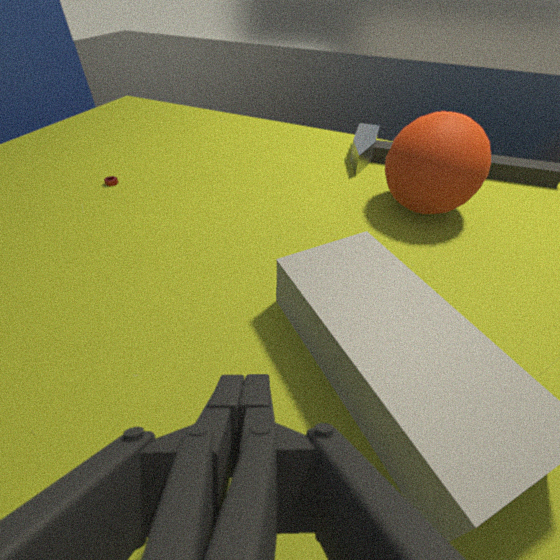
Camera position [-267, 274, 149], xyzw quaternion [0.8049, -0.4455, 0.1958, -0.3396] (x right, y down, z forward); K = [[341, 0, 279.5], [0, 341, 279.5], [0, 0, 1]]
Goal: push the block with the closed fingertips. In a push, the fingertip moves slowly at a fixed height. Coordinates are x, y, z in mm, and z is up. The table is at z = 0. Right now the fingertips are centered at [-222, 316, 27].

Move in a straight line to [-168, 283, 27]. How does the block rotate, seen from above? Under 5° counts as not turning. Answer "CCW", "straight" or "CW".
straight
